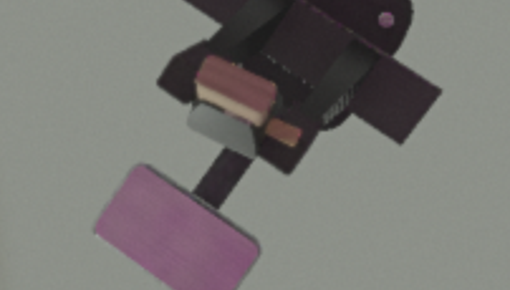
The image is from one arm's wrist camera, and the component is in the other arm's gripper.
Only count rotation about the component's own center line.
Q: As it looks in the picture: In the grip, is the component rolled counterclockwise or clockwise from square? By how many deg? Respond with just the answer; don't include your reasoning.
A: counterclockwise, 9.0 degrees
